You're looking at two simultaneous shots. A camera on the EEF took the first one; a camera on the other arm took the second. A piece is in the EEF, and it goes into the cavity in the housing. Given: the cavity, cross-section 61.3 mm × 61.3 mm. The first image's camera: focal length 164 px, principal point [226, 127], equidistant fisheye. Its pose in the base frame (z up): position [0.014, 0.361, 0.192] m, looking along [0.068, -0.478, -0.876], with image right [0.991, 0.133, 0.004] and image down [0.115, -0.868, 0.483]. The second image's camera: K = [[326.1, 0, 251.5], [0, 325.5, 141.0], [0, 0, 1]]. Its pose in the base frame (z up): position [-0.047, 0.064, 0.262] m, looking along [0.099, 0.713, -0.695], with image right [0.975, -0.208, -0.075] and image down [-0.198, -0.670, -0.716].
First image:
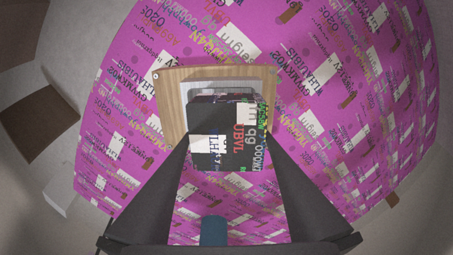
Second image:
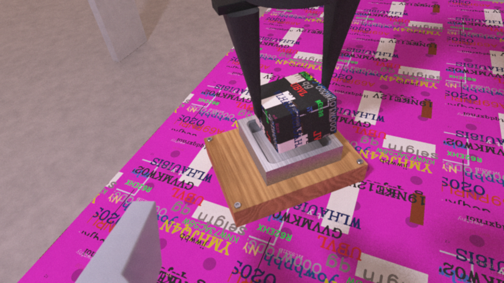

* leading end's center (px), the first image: [228, 123]
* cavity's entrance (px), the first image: [221, 118]
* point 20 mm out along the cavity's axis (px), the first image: [221, 128]
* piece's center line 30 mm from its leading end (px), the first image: [227, 136]
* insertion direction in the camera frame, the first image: [0.00, -0.48, 0.88]
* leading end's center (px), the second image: [294, 126]
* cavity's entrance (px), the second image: [287, 132]
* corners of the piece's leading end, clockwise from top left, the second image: [255, 120], [307, 102], [338, 132], [278, 154]
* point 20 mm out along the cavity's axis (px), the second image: [287, 116]
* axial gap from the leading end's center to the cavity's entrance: 0.0065 m
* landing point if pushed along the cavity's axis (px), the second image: [294, 131]
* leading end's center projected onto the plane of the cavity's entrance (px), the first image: [228, 120]

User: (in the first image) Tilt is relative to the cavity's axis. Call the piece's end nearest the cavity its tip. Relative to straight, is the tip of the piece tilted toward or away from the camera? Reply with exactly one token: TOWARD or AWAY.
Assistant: AWAY

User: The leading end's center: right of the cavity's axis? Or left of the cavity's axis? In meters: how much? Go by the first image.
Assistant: right, 0.0068 m

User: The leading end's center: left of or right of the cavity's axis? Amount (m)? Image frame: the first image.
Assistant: right, 0.0068 m

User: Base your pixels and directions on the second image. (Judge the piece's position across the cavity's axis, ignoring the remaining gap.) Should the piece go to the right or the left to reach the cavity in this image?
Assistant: The left

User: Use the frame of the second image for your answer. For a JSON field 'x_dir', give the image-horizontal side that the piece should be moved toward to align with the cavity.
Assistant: left

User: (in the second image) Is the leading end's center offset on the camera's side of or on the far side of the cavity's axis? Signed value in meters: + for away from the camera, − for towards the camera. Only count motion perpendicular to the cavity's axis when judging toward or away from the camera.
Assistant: 0.0014
